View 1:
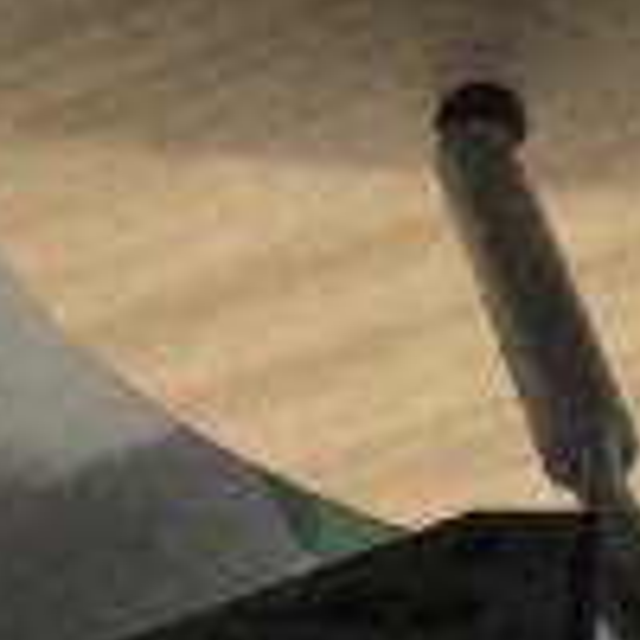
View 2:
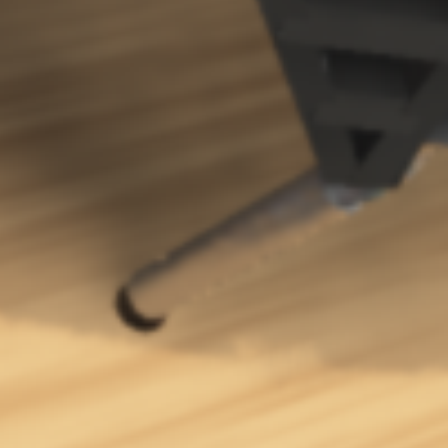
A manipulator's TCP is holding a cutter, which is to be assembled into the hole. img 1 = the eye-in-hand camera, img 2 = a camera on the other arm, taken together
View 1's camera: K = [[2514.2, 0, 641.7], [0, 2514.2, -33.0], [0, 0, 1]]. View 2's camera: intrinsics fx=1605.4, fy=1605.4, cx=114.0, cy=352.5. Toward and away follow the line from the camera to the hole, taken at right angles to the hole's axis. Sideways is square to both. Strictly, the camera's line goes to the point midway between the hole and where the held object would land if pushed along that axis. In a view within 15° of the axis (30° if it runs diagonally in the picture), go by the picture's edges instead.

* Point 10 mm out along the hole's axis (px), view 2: [181, 257]
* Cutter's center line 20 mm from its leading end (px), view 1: [560, 374]
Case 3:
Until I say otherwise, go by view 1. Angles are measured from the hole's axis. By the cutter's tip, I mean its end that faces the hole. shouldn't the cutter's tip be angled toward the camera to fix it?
no
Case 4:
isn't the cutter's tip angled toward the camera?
yes
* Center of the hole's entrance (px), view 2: [141, 306]
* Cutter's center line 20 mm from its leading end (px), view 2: [291, 212]
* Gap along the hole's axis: 2.6 mm
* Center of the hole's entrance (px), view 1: [482, 122]
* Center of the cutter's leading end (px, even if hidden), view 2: [146, 295]
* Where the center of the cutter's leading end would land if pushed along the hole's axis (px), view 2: [136, 308]
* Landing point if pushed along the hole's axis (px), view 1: [473, 125]
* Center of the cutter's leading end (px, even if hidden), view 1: [471, 148]
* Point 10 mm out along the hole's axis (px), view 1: [474, 217]
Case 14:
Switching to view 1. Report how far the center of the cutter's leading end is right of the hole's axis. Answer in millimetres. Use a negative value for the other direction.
-0.5
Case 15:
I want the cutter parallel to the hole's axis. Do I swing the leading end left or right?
Right
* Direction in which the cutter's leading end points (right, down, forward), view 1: [-0.27, -0.48, 0.84]
